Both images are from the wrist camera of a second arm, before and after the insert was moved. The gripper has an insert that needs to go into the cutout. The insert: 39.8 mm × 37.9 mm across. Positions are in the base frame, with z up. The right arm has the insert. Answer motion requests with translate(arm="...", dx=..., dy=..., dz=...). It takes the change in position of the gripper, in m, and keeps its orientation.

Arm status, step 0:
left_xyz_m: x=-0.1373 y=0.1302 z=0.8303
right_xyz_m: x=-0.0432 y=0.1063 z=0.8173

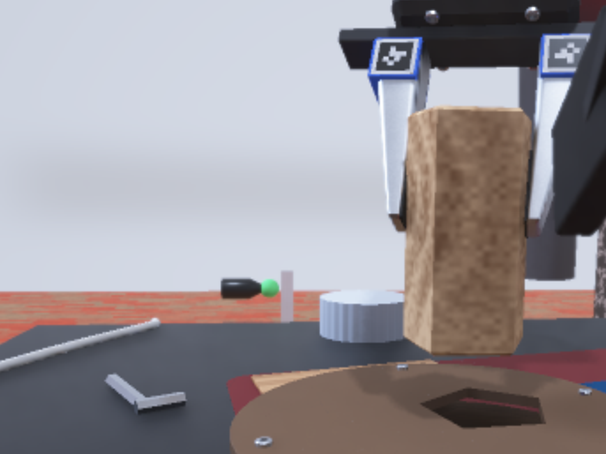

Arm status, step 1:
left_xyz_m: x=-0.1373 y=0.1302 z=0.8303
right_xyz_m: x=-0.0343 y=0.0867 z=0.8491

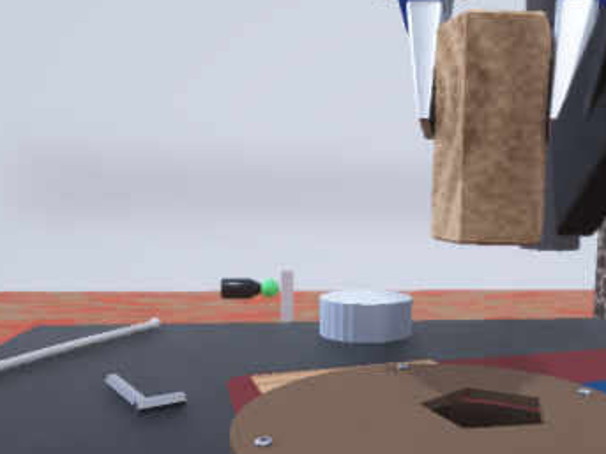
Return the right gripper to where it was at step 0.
translate(arm="right", dx=-0.0089, dy=0.0196, dz=-0.0318)
